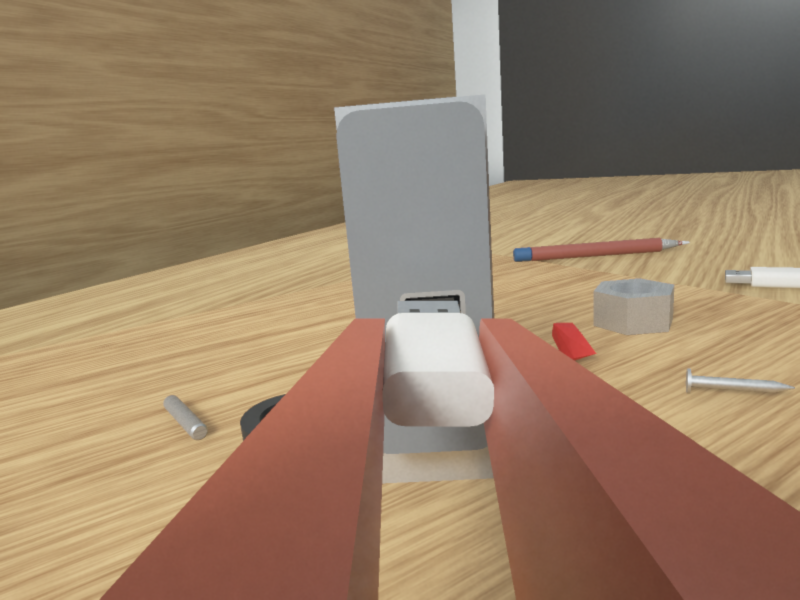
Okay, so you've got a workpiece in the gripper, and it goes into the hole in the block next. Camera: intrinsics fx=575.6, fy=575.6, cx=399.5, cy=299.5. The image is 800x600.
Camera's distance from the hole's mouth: 13.0 cm

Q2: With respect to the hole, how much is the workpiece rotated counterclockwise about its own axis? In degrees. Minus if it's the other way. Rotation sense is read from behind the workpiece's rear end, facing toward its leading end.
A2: -5

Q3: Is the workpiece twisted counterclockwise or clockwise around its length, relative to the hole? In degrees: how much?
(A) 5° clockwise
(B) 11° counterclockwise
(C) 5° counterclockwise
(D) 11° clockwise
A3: A

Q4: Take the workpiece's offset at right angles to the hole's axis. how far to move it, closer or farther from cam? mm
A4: farther, 3.4 mm

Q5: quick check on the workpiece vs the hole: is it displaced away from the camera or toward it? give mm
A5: toward the camera, 3.4 mm
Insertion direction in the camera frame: [0.05, -0.26, 0.96]

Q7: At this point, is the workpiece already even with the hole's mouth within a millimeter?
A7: No
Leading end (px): [427, 311]
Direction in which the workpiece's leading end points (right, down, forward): [0.00, -0.34, 0.94]
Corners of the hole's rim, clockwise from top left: [404, 298], [459, 294], [461, 315], [406, 318]
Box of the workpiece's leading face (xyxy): [396, 300, 457, 321]
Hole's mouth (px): [432, 306]

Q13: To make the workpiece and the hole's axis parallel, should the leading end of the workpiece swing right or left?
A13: Right
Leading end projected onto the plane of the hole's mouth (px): [427, 292]
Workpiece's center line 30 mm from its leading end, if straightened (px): [426, 368]
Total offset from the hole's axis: 3.6 mm
